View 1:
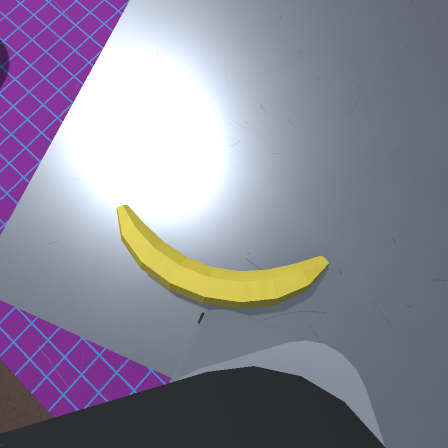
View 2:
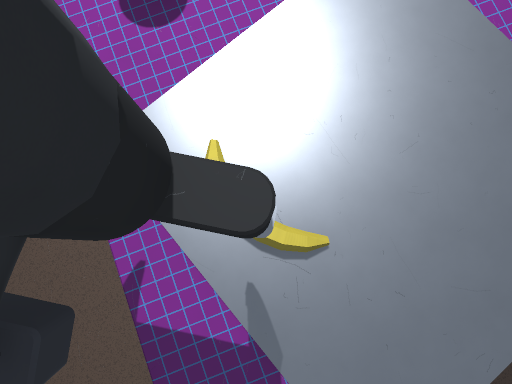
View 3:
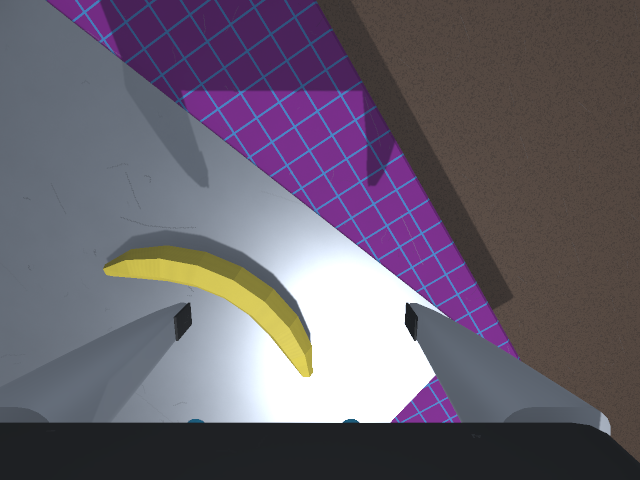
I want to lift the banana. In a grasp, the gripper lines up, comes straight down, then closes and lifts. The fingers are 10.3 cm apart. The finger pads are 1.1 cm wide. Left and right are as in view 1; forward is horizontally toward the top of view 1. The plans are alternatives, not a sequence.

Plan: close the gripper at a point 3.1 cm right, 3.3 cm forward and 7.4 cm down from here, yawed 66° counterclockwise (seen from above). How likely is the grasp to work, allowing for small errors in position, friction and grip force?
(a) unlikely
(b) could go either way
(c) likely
b

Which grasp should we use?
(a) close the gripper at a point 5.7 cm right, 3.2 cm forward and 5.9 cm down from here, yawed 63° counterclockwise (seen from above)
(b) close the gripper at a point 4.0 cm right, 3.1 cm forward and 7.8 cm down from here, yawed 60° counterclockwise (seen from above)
(b)

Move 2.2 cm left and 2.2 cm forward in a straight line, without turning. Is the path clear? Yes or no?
Yes
